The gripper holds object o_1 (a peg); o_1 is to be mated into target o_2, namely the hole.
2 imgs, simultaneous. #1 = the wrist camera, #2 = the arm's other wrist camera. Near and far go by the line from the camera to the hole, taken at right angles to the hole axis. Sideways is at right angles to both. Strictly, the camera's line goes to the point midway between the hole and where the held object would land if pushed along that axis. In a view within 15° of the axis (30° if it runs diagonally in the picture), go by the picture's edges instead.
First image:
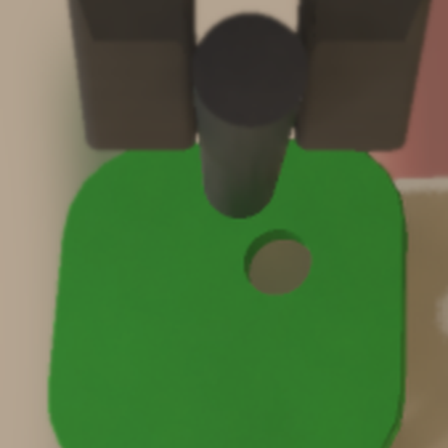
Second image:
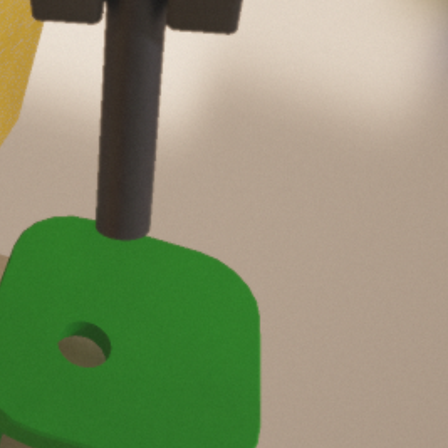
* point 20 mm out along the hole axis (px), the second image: x=115, y=260
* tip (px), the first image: x=239, y=182

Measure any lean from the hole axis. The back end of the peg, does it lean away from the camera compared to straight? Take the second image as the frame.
Yes

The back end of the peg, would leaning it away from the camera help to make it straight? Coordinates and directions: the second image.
No
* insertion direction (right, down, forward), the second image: [-0.25, 0.78, 0.58]
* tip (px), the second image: x=122, y=226
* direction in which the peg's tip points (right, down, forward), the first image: [0.00, 0.05, 1.00]
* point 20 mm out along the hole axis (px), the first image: x=245, y=205
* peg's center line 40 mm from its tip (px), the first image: x=247, y=98
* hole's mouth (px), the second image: x=84, y=343
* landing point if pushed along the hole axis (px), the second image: x=80, y=342
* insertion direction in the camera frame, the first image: [0.23, 0.28, 0.93]
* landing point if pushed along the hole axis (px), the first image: x=282, y=261
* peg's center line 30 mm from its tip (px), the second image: x=135, y=19
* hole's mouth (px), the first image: x=277, y=262

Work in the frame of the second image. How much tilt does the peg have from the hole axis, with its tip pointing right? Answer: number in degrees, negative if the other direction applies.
15

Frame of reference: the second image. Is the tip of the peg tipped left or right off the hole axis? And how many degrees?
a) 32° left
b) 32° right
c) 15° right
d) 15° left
c

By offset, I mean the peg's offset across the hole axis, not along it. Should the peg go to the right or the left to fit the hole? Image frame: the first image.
It should go to the left.

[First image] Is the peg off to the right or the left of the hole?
It's off to the right.
